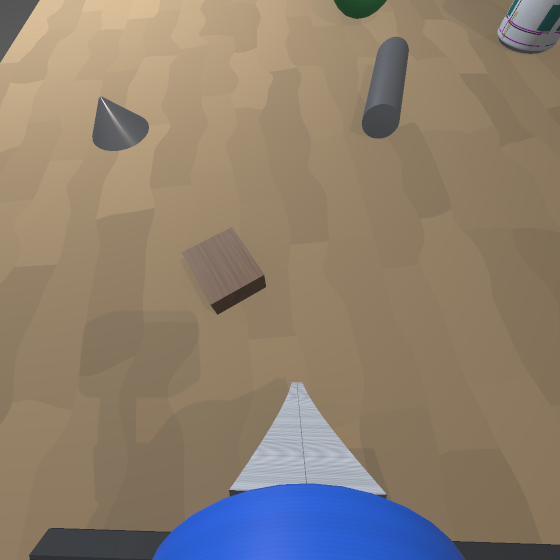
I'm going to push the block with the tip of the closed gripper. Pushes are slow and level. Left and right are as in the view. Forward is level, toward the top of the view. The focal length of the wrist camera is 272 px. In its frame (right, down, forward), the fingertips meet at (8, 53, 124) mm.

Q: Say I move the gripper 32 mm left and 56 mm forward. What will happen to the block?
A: It slides along with almost no turn.

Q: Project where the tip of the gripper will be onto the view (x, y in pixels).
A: (235, 286)

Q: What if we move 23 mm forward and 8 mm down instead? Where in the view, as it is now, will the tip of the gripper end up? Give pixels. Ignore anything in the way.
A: (294, 350)

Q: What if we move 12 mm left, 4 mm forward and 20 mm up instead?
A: (268, 383)

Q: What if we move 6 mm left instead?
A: (283, 397)

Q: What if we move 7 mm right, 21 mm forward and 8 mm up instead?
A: (310, 346)
